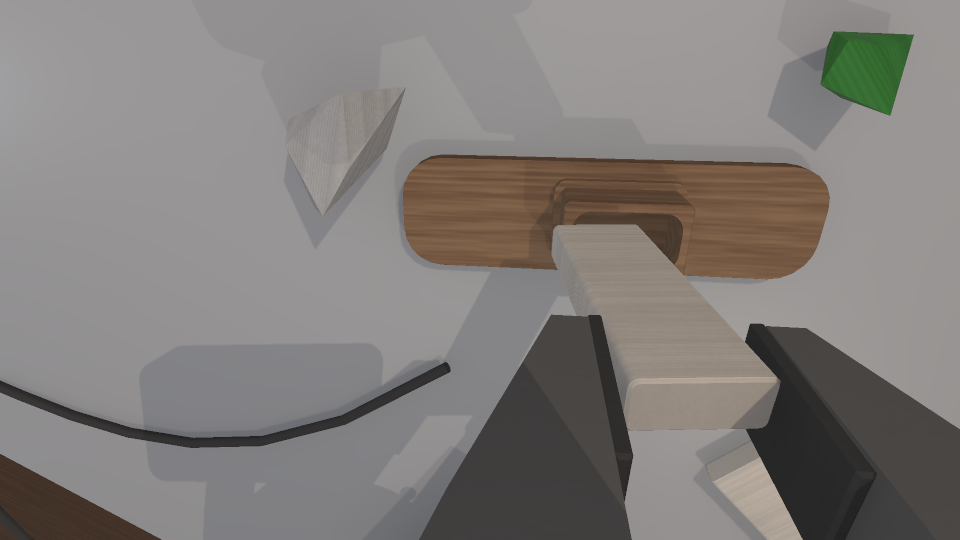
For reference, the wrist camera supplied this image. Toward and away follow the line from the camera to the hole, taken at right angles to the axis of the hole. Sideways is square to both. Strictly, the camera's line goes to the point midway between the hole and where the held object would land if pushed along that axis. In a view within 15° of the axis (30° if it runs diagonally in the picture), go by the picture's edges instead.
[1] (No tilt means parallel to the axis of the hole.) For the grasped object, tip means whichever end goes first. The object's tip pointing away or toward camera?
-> toward
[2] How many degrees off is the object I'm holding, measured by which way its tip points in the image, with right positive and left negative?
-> -6°
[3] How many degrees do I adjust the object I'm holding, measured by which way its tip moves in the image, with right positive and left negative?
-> 6°
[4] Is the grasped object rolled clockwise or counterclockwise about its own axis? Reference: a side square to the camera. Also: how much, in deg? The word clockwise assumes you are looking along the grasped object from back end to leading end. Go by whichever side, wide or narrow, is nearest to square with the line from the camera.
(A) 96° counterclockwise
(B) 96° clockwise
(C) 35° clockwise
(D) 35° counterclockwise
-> C
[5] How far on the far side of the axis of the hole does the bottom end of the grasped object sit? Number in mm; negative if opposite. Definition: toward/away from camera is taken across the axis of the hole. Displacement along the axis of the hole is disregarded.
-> -6.3
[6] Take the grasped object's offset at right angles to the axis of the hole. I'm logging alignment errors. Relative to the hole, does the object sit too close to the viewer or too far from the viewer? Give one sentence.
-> It sits too close to the viewer.
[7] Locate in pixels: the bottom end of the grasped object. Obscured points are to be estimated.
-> [594, 241]
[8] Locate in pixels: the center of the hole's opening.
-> [625, 242]
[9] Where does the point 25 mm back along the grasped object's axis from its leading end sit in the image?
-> [625, 288]
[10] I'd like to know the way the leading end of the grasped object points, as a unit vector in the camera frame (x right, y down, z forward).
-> [-0.03, -0.43, 0.90]
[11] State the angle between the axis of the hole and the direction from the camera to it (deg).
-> 22
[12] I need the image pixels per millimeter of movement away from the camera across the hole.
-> 3.7
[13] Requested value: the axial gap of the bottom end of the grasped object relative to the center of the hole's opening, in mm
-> 7.8
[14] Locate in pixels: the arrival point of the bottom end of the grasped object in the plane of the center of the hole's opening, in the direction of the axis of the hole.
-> [591, 231]
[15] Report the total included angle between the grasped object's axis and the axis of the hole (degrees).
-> 8
